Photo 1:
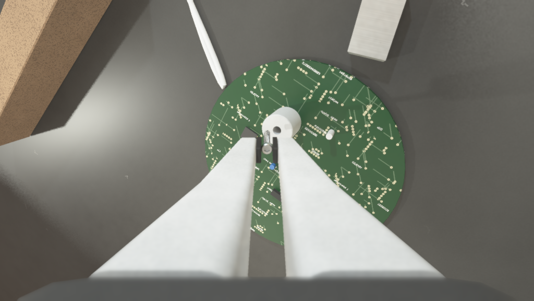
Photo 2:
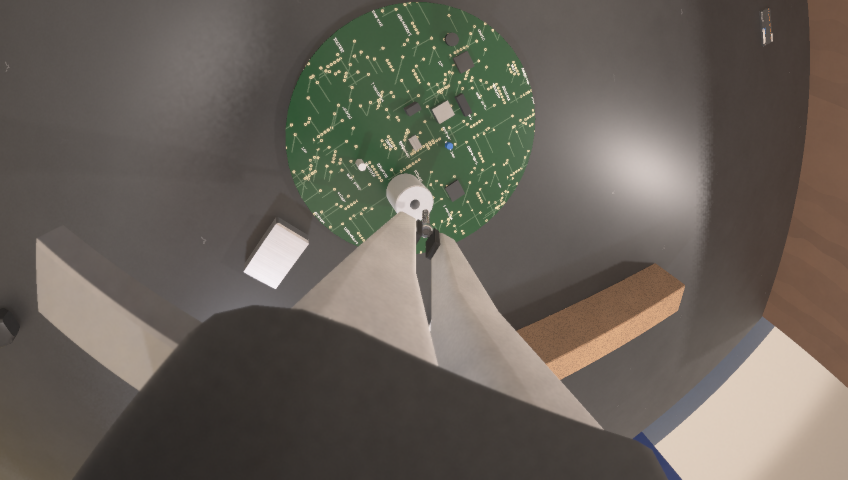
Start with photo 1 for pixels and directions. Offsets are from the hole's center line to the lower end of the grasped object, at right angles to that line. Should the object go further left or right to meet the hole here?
right
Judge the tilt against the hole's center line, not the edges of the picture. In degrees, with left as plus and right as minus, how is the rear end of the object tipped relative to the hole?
-21°
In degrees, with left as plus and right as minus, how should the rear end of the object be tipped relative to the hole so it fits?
+21°
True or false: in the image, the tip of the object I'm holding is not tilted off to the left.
False
